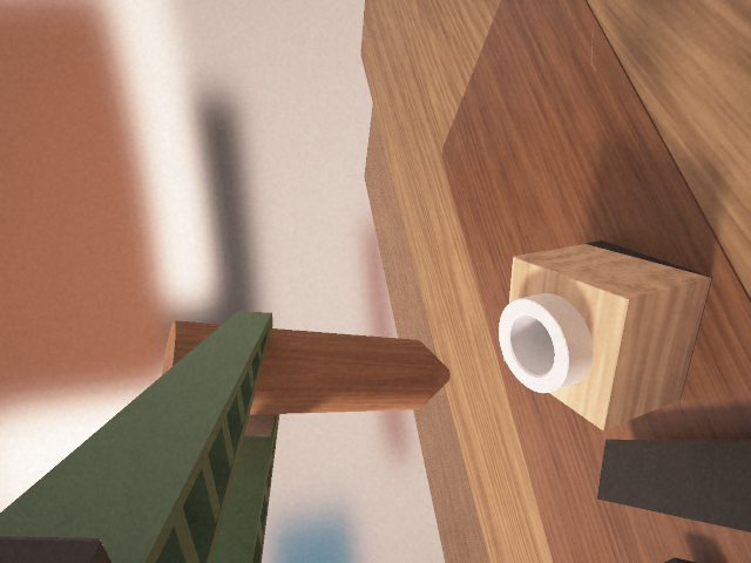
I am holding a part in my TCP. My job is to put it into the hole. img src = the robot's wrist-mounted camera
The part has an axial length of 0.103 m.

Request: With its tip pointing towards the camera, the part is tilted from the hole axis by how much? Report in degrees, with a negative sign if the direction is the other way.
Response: -14

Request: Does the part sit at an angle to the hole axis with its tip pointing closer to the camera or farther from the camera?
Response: farther

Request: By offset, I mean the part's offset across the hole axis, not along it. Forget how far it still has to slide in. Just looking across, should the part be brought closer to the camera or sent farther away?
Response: closer

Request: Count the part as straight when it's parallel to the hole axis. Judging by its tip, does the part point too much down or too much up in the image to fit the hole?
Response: down

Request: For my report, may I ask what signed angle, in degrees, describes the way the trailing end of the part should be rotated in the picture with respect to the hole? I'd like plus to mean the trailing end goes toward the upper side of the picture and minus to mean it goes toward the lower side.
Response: -13°

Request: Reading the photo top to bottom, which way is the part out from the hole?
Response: Toward the bottom

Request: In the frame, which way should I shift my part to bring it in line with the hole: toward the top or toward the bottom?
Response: top
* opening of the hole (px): [529, 345]
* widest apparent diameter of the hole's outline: 63 px
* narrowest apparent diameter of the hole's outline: 40 px
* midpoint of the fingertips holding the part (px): [260, 363]
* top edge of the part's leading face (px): [443, 366]
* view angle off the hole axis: 51 deg
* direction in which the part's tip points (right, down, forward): [0.85, 0.14, 0.51]
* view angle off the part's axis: 50 deg
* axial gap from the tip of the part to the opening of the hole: 44 mm
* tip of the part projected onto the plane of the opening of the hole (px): [526, 351]
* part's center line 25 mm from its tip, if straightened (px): [389, 390]
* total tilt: 19 deg
